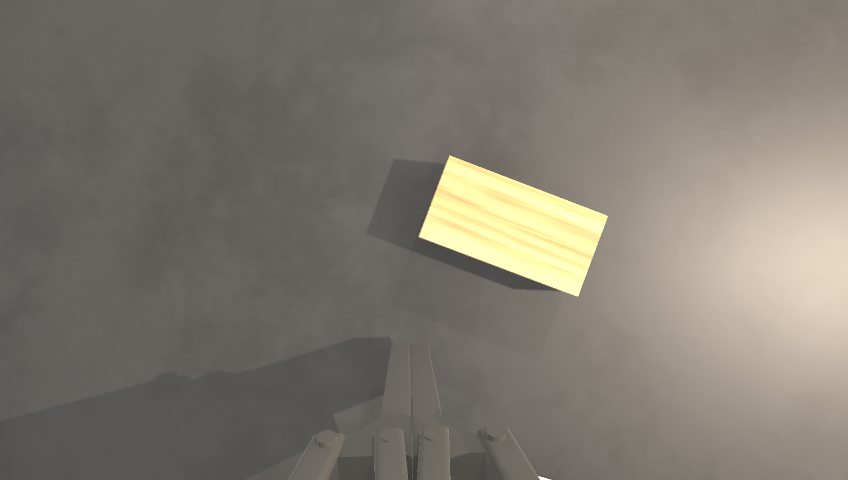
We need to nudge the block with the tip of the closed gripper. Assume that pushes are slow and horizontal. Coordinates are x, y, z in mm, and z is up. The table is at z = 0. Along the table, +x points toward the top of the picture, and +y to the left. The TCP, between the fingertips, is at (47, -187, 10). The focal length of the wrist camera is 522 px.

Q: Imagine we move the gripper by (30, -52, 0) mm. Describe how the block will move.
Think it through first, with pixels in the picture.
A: The push goes from (410, 369) to (568, 277).
In the picture, it goes mostly right.
The center of mass is at (508, 227).
The push's line passes below the center of mass.
Pushing right, below the center of mass, turns it counterclockwise.
Answer: It slides, and turns counterclockwise by about 20° (seen from above).
